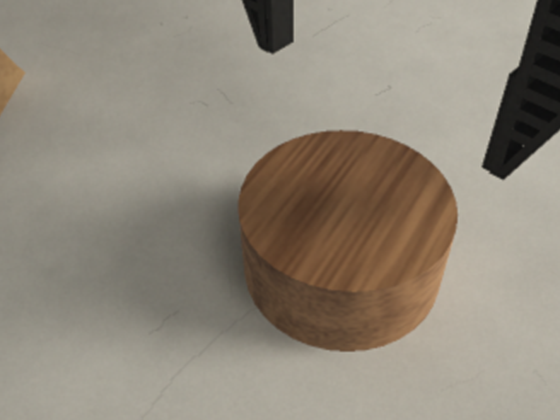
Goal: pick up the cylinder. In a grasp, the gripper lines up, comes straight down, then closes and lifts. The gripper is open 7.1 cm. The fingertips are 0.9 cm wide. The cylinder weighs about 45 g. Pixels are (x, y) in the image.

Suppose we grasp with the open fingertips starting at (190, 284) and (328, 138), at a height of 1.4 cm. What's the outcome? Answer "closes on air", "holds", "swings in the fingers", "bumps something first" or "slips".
slips
